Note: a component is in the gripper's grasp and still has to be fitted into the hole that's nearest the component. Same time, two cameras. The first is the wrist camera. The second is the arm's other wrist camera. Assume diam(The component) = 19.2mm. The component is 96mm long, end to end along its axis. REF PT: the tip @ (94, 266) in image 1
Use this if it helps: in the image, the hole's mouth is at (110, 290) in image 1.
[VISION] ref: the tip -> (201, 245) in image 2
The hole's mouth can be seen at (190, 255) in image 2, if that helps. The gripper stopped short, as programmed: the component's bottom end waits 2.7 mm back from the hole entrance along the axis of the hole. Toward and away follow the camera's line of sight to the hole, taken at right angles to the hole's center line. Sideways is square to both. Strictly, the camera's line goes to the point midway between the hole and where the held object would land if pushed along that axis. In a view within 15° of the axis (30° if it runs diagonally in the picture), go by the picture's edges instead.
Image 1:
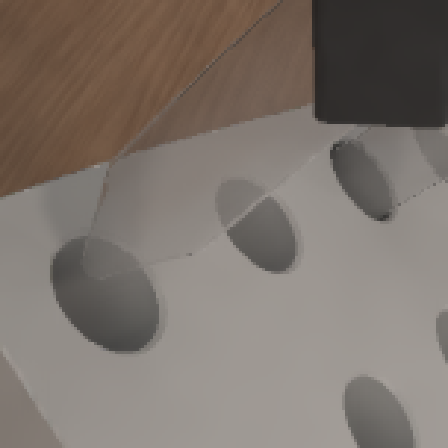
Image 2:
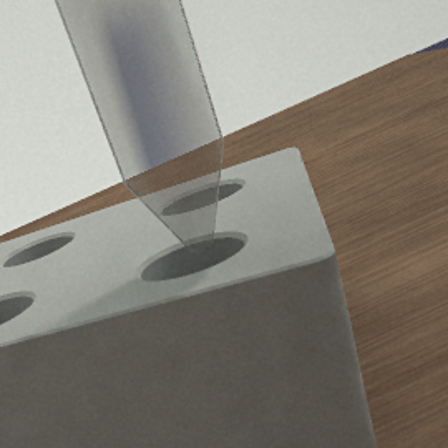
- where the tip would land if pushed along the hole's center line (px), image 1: (84, 274)
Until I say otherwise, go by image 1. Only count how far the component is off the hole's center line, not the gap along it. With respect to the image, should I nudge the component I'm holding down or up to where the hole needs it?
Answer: down
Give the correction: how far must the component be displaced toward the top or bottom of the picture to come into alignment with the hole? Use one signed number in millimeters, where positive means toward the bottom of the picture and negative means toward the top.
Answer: +4.6 mm
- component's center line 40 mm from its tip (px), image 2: (129, 34)
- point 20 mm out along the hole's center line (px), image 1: (191, 228)
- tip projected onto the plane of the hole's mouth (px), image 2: (204, 257)
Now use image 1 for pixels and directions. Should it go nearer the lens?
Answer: No
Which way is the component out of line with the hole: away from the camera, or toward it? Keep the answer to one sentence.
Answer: It is out of line toward the camera.
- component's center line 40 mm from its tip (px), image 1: (264, 108)
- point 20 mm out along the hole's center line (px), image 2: (161, 159)
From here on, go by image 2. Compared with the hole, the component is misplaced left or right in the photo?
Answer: Right
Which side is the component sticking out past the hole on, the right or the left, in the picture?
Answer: right
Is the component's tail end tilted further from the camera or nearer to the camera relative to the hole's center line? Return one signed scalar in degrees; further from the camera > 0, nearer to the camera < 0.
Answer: -4
